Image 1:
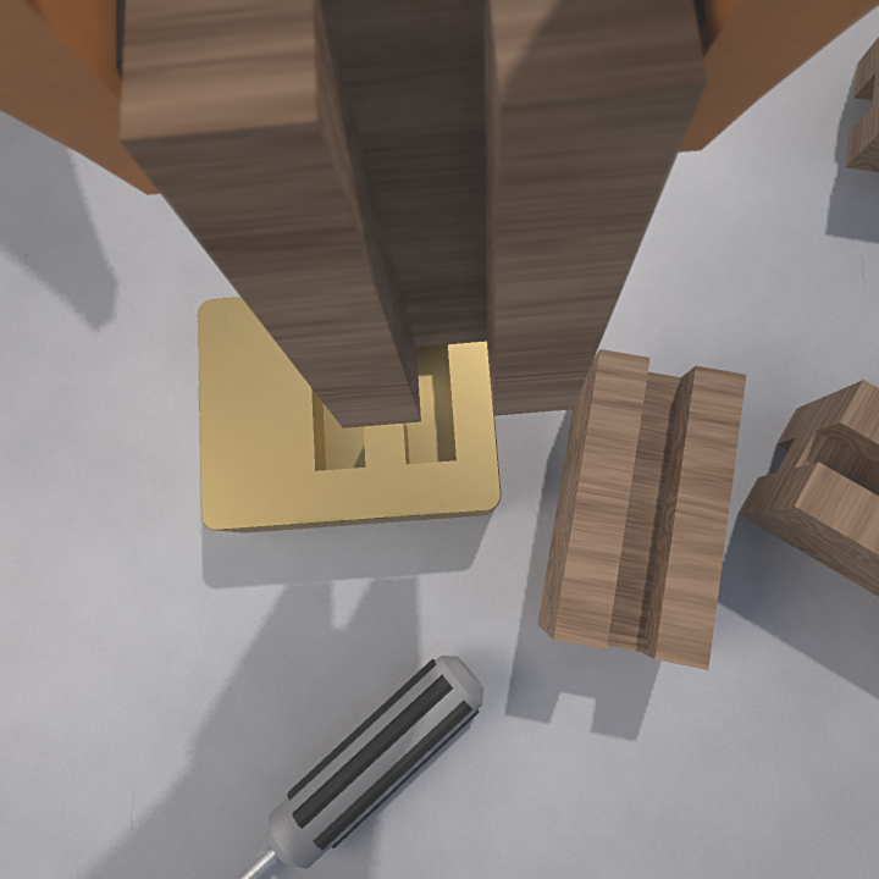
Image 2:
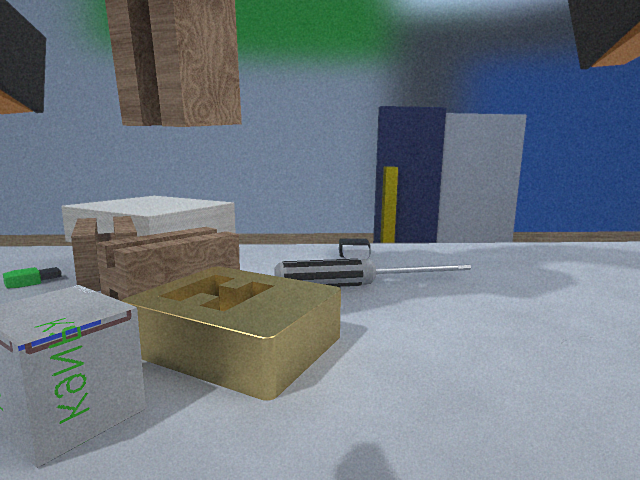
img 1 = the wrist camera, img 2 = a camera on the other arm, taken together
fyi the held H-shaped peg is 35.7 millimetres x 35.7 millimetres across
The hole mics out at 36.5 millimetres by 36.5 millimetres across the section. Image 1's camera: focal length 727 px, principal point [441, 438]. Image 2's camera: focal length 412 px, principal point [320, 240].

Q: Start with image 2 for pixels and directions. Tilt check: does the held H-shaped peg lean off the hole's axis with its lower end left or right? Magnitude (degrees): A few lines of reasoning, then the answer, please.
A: Lower end at [184, 124]
30 mm back along its center line: [177, 51]
If it were straight, that would be at [180, 52]
The difference has a component of 2.8 px left
At about 2.48 px/mm, that's 2.8 / 2.48 = 1.1 mm
Its top leans asin(1.1 / 30) = 2° that way, so its lower end points right
Answer: 2 degrees right
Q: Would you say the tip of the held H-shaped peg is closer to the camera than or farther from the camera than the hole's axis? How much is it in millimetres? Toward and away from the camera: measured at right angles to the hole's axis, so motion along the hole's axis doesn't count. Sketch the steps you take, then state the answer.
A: Image 2: lower end at [184, 124], hole at [218, 290]
Image 1: lower end at [449, 311], hole at [381, 396]
Let g be the gap along the axis, d the offset away from image 2's camera, and s the offset to the right in image 2
s ≈ -11.3 mm
In image 2 it looks 74.2 mm out along the axis: 0.95 g + 0.32 d + 0.01 s = 74.2
In image 1 it looks 7.2 mm out along the axis: 0.24 g - 0.91 d - 0.33 s = 7.2
Solving: g = 73.0 mm, d = 15.4 mm
Answer: 15.4 mm farther
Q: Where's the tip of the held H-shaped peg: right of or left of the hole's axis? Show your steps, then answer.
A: Lower end at [184, 124], hole at [218, 290]
Gap along the axis ≈ 73.4 mm
Pushed straight in, it lands at [193, 282]
Its miss has a component of 25.1 px left
Scale that way ≈ 2.22 px/mm
Offset = 25.1 / 2.22 = 11.3 mm
Answer: Left
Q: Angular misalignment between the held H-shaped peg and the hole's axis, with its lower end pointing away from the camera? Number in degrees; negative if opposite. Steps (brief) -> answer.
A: If it were straight, the held H-shaped peg would be seen about 93° from end-on
It's seen about 88° from end-on
Its top leans 93 - 88 = 5° closer to the camera, so its lower end points farther from the camera
Answer: 5
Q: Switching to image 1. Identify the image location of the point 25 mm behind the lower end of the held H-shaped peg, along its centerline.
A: [438, 231]
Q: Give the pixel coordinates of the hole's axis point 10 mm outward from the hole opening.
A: [377, 388]
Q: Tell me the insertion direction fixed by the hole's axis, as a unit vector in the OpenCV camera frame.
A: [0.03, 0.15, 0.99]
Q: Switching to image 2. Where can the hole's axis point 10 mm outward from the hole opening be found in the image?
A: [218, 269]
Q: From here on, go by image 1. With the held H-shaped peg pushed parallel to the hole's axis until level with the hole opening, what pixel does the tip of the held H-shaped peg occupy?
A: [453, 403]
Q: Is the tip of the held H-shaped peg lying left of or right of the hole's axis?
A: Right
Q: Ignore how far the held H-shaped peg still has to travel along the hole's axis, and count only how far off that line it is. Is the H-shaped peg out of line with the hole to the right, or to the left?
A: right
